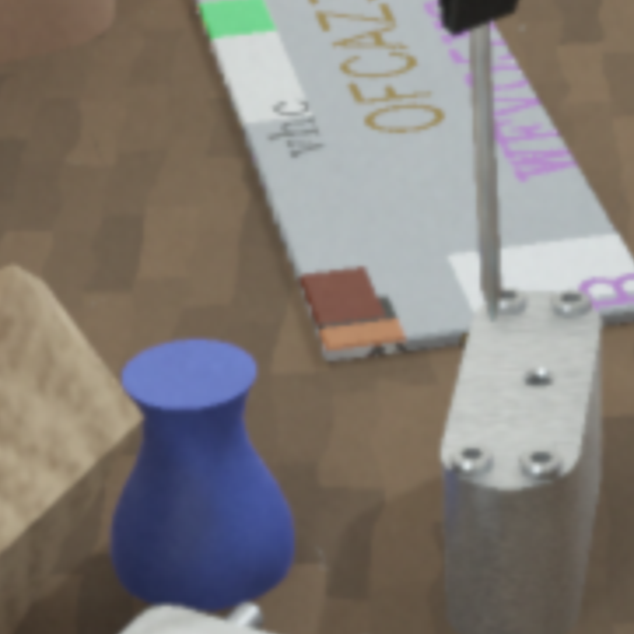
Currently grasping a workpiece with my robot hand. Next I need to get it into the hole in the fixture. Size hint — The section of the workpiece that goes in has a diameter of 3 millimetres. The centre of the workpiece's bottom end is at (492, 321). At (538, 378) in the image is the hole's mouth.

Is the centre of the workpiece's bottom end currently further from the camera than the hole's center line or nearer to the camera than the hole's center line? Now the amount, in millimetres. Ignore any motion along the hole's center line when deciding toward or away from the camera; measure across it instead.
nearer, 25.1 mm
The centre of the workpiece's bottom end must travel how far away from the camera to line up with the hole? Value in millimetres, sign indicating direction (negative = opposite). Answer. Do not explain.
25.1
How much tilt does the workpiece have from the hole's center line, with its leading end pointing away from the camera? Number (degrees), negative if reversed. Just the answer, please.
-16.8
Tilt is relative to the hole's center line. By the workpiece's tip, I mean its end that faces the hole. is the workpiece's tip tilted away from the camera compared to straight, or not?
no
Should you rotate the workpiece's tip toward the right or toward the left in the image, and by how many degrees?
Toward the left, 1.6°
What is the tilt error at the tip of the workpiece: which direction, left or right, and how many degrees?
Right, 1.6°
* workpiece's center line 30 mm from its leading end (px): (482, 104)
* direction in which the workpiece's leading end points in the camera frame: [0.07, 0.98, 0.21]
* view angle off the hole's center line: 59.2°
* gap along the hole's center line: 24.0 mm
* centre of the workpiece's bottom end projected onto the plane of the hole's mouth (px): (495, 469)
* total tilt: 16.9°
